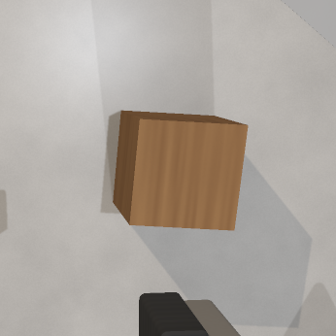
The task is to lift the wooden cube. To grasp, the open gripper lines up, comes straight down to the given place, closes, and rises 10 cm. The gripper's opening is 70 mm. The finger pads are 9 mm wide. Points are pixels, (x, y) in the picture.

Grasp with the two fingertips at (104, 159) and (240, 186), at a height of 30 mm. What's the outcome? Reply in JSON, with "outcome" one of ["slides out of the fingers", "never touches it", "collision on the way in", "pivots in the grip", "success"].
{"outcome": "success"}
